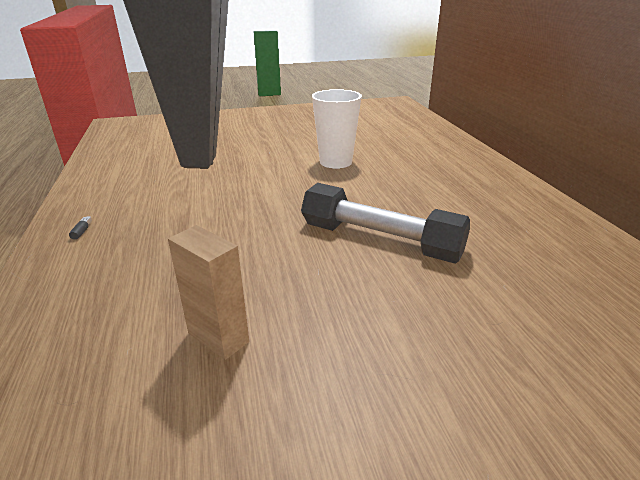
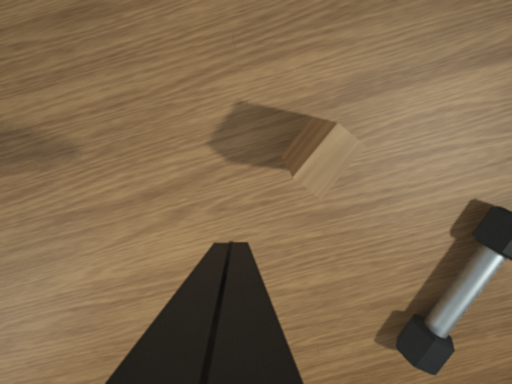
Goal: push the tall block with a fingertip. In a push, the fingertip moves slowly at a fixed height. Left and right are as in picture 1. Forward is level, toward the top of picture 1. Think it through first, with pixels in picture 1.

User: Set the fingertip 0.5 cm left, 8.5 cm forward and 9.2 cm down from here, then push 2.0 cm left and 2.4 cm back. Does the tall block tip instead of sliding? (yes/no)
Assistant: Center of mass: (210, 293)
Path: (235, 234) to (201, 251)
The push is 8.4 cm up, and the edge of the base is 1.3 cm past the center of mass.
Tipping takes table friction over about 0.2, and most tables have more.
Answer: yes
